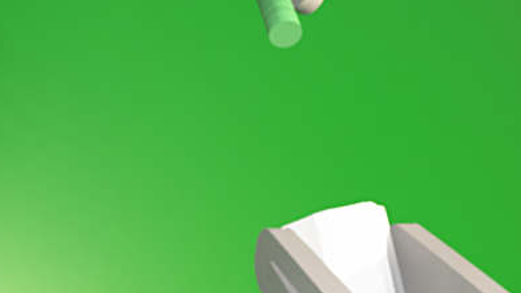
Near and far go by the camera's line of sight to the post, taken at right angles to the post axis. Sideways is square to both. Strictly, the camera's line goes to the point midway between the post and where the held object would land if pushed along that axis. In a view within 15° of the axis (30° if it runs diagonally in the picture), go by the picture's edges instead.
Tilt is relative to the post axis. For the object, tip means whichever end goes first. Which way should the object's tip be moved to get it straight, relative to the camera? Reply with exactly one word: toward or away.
away
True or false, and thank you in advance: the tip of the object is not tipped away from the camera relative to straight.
True
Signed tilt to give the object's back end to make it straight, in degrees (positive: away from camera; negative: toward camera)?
-24°
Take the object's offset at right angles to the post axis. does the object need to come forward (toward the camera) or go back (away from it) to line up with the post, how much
forward, 2.0 mm
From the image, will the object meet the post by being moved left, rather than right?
No
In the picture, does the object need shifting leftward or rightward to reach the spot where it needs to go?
It needs shifting rightward.
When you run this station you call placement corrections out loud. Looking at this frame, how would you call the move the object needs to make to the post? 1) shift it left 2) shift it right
2
